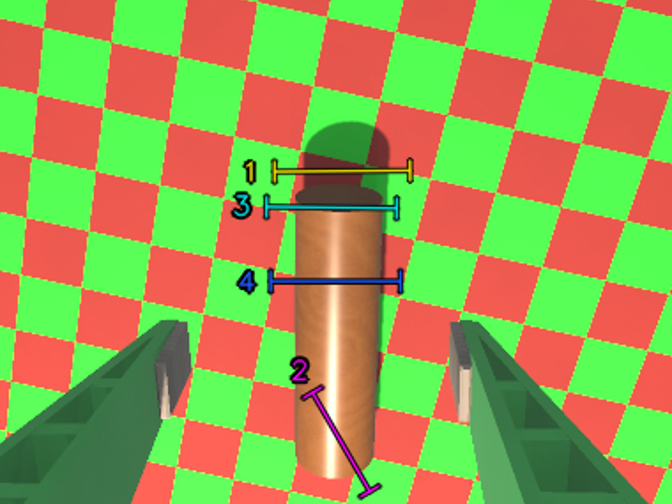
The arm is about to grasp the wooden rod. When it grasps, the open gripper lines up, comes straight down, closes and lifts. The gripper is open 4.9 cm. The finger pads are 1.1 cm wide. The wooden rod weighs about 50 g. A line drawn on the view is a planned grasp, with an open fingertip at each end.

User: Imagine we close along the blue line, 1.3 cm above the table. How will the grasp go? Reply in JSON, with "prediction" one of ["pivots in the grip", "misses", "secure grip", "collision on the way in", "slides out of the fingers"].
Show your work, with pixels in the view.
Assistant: Open fingertips: (270, 281) and (400, 281)
Way in: clear.
The fingers overlap it by 1.9 cm from their tips.
Width at the pads: 3.1 cm
Once gripped, the pads press on it head-on.
Weight: about 50 g
Center of mass: (336, 330), 1.9 cm horizontally from the middle of where it's gripped
The pads can hold that.
Answer: {"prediction": "secure grip"}
